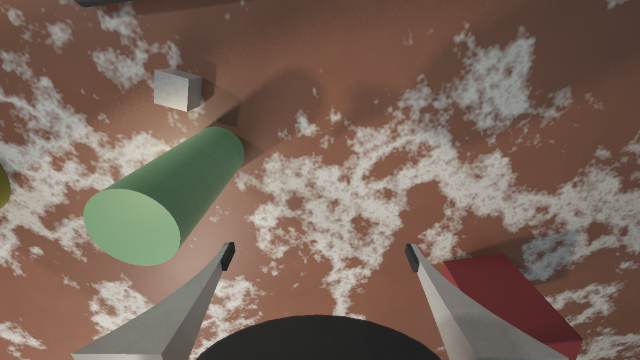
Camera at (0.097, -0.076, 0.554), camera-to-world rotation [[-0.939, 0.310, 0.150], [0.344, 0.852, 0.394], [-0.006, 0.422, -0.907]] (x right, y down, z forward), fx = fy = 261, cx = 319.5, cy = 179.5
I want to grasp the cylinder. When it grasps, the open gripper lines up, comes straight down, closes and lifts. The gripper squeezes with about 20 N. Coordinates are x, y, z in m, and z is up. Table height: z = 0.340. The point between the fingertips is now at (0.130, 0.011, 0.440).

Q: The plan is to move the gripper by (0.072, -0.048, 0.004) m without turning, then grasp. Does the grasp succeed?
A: Yes.

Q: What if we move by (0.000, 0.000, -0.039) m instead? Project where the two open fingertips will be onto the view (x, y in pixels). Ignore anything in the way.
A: (252, 208) and (388, 210)

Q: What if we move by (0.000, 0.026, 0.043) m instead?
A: (233, 355) and (446, 357)

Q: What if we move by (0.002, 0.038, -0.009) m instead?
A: (264, 283) and (410, 284)

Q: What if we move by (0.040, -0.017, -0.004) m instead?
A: (159, 238) and (326, 239)

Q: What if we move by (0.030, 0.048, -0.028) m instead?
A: (240, 281) and (367, 282)

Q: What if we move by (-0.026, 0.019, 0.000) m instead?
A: (292, 258) and (458, 259)

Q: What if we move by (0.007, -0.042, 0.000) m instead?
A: (181, 185) and (371, 187)
